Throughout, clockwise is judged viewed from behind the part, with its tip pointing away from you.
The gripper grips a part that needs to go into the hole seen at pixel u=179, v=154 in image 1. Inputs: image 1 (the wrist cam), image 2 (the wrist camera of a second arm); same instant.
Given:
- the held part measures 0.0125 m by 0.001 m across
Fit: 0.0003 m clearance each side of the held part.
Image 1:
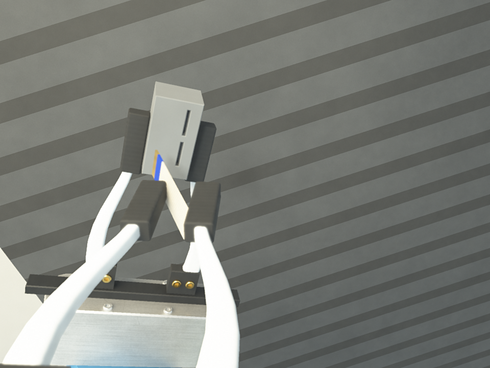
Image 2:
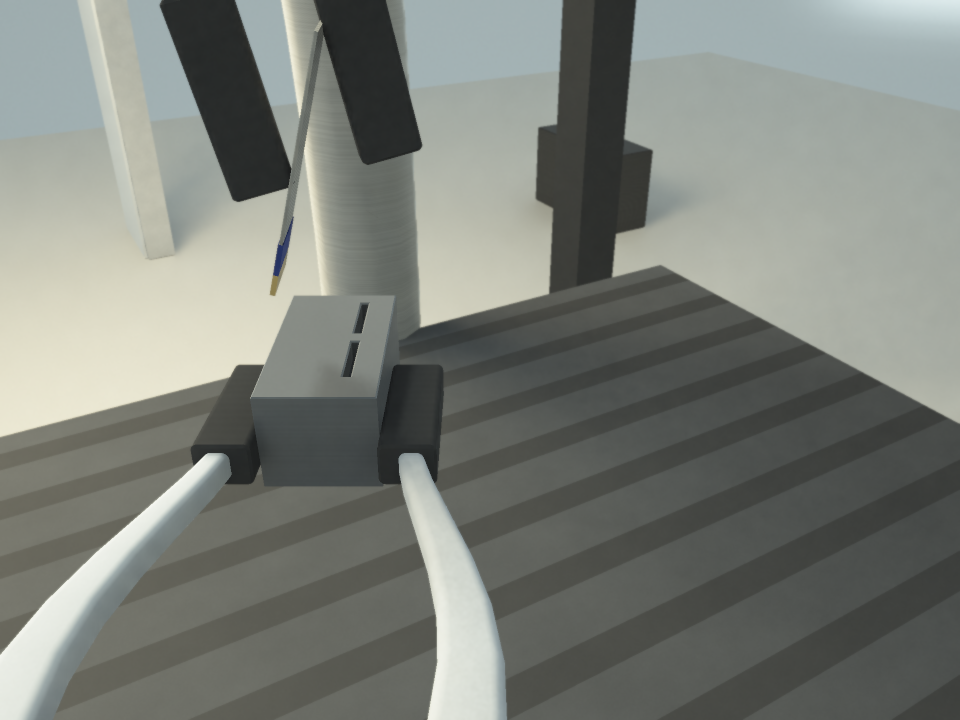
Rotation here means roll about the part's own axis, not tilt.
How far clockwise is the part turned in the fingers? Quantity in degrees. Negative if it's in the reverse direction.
+13.6
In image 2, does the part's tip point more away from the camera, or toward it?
Away
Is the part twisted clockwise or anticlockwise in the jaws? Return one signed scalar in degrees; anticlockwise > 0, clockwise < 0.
-13.6
